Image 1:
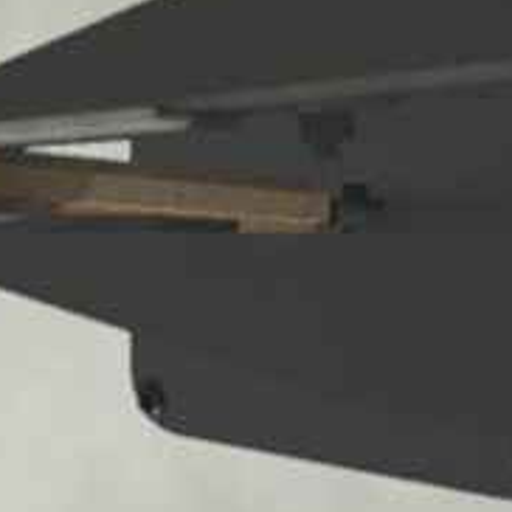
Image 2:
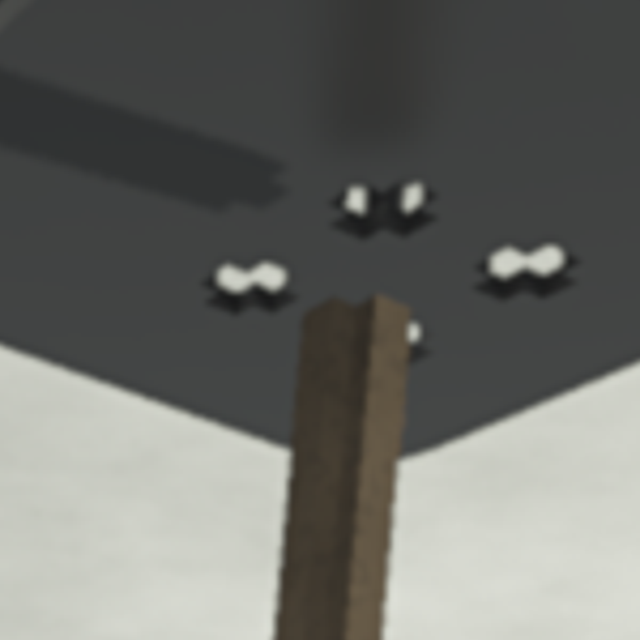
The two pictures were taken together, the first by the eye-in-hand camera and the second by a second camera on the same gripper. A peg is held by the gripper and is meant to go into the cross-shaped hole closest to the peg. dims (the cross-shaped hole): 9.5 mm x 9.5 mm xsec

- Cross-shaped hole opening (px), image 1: (355, 211)
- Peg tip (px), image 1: (300, 209)
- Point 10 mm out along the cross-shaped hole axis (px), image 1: (313, 208)
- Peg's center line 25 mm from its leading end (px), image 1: (188, 199)
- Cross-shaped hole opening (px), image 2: (383, 210)
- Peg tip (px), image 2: (356, 321)
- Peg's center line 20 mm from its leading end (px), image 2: (337, 530)
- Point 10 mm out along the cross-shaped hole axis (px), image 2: (375, 314)
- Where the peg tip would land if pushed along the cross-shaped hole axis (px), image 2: (364, 222)
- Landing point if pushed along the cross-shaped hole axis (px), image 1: (340, 211)
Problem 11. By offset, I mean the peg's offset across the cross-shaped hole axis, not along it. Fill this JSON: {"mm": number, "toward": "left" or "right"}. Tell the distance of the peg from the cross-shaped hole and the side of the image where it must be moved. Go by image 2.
{"mm": 2, "toward": "right"}
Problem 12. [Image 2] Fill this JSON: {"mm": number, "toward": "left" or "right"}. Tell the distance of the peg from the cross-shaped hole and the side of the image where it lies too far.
{"mm": 2, "toward": "left"}
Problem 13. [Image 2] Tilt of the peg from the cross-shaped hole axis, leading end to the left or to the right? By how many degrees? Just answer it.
0.6° right
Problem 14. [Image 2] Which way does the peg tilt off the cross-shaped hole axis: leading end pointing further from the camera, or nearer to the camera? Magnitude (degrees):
0.3° further
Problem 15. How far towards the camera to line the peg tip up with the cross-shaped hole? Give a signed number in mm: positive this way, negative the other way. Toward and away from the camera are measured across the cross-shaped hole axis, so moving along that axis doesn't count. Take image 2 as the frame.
2
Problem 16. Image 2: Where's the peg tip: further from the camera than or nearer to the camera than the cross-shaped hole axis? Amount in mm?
2 mm further
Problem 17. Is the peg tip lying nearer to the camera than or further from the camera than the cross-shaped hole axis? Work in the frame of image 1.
Further
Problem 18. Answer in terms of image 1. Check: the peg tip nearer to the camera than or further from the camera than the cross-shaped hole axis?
Further
